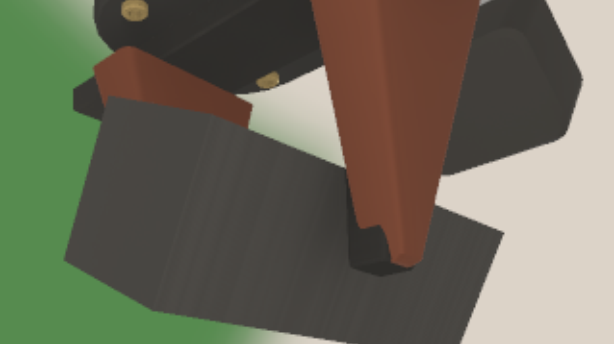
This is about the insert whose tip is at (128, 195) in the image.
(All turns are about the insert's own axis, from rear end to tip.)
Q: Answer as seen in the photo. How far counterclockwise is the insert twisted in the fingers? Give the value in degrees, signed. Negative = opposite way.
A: -27.2
